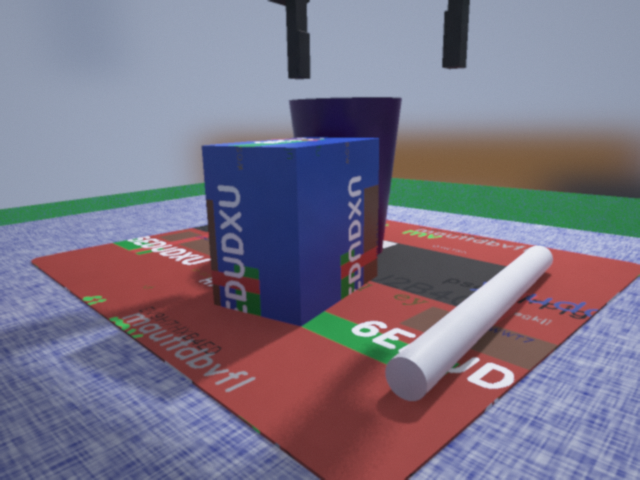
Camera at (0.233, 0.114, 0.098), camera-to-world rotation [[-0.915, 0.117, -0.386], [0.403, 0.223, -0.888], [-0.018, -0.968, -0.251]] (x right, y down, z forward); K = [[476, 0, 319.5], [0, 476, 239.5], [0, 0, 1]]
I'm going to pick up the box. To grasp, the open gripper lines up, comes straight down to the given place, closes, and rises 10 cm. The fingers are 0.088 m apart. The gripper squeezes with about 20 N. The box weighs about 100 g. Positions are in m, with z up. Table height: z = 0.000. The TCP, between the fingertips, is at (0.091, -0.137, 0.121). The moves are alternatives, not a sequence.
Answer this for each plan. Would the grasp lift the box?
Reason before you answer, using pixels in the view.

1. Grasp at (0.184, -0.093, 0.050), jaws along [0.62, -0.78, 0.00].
Open fingertips: (164, 219) and (323, 236)
Their height above the table: 0.050 m
Way in: clear.
Between the pads: nothing. They close 0.009 m to the side of it.
Answer: No.

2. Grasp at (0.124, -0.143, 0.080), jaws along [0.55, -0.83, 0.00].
Open fingertips: (255, 147) and (383, 150)
Their height above the table: 0.080 m
Way in: clear.
The fingers overlap it by 0.005 m from their tips.
Width at the pads: 0.056 m
Once gripped, the pads press on it head-on.
Weight: about 100 g
Center of mass: (299, 218), 0.018 m horizontally from the middle of where it's gripped
The pads can hold that.
Answer: Yes.

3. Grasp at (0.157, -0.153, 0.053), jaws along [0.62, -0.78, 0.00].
Open fingertips: (198, 193) and (323, 202)
Their height above the table: 0.053 m
Way in: a finger hits the box at (319, 143).
Answer: No.

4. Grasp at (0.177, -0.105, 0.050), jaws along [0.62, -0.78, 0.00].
Open fingertips: (176, 214) and (326, 230)
Their height above the table: 0.050 m
Way in: clear.
The fingers overlap it by 0.035 m from their tips.
Width at the pads: 0.054 m
Once gripped, the pads press on it about 10° from head-on.
Weight: about 100 g
Center of mass: (299, 218), 0.043 m horizontally from the middle of where it's gripped
The pads can hold that.
Answer: Yes.

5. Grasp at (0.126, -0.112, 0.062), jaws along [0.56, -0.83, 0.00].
Open fingertips: (268, 181) and (413, 191)
Their height above the table: 0.062 m
Way in: a finger hits the box at (270, 141).
Answer: No.
